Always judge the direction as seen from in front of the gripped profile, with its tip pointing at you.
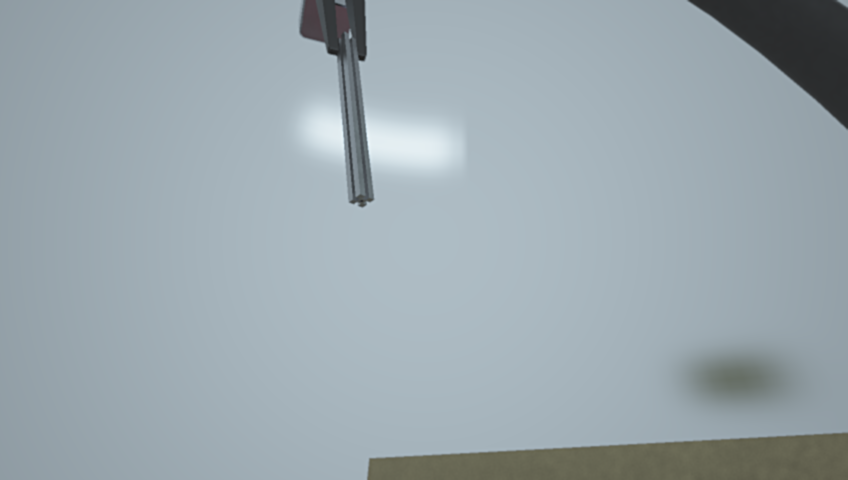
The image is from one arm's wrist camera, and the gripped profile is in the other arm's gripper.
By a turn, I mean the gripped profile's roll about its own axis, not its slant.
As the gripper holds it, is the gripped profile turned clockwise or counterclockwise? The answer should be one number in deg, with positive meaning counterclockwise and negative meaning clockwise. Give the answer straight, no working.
-26.0
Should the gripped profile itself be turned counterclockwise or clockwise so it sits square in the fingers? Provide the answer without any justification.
counterclockwise
